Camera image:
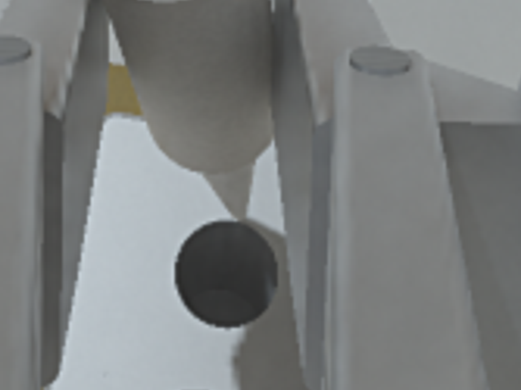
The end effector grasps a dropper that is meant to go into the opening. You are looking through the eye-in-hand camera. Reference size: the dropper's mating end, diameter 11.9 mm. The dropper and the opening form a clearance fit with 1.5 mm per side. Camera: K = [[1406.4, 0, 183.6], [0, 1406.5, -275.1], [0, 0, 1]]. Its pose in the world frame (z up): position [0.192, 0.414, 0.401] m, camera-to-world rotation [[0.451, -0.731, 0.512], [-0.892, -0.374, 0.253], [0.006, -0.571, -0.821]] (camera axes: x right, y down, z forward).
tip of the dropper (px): (239, 212)
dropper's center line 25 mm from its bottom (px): (225, 155)
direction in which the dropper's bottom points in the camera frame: [0.10, 0.58, 0.81]

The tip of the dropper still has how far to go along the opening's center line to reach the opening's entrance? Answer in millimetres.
Hard to tell from nearly end-on: probably 0 to 11 mm. A side view would help.
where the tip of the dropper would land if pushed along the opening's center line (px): (238, 219)
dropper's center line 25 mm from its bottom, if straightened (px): (246, 157)

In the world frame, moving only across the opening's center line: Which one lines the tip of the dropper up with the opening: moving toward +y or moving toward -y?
-y

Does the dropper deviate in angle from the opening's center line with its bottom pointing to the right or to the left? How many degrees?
6.2° right

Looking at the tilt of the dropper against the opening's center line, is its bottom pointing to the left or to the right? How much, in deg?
6.2° right

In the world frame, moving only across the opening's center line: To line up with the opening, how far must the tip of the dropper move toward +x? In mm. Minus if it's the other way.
-8

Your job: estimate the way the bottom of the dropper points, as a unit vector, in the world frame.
[0.04, -0.10, -0.99]

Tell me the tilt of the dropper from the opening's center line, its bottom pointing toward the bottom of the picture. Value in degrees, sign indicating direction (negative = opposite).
0.8

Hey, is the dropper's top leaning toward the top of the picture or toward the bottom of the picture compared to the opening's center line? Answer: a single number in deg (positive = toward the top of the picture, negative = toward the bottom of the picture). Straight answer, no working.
0.8

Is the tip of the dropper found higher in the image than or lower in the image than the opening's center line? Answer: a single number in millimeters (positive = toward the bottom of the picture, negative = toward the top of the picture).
-8

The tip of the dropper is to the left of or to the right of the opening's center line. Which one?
right

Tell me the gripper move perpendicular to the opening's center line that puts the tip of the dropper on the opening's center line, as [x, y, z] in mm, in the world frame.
[-7.7, -1.7, 0.0]
